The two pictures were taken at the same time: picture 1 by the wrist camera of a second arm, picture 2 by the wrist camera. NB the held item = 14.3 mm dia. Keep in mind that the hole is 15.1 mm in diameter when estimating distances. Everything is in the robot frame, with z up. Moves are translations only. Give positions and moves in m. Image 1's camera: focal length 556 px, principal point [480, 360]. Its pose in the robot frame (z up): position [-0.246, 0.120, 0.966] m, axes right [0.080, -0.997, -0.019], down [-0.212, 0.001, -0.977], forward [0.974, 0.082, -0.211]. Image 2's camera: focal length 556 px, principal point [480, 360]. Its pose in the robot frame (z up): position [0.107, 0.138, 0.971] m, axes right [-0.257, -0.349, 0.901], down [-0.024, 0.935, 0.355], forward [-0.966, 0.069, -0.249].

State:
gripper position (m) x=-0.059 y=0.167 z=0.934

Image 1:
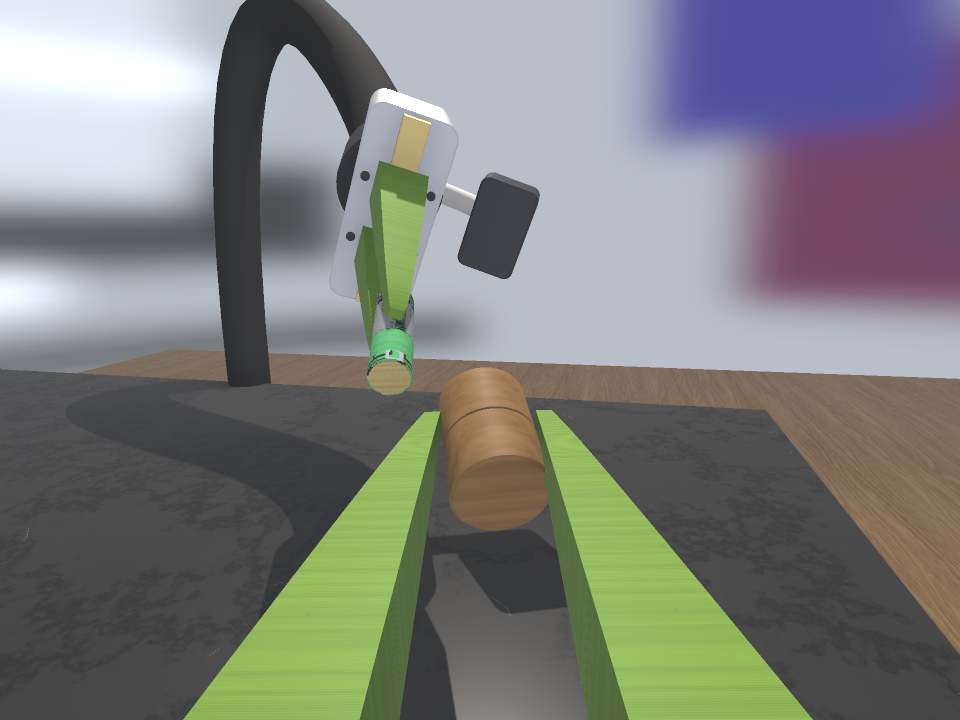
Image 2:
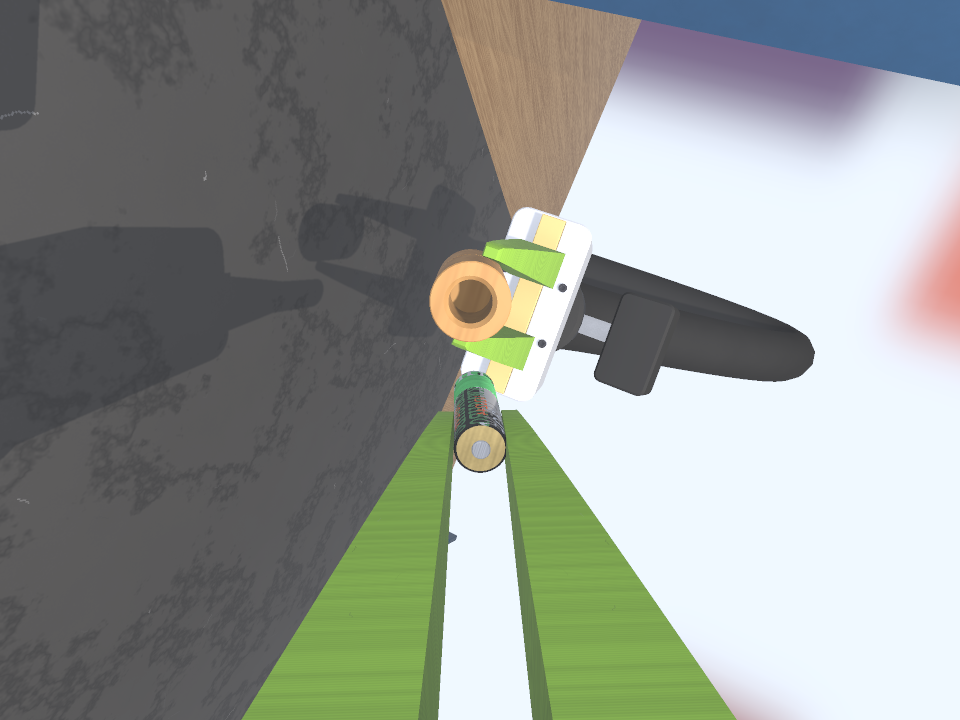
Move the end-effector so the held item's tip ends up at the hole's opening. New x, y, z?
x=-0.052 y=0.139 z=0.924

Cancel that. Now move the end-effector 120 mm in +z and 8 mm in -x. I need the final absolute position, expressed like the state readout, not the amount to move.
x=-0.067 y=0.167 z=1.054
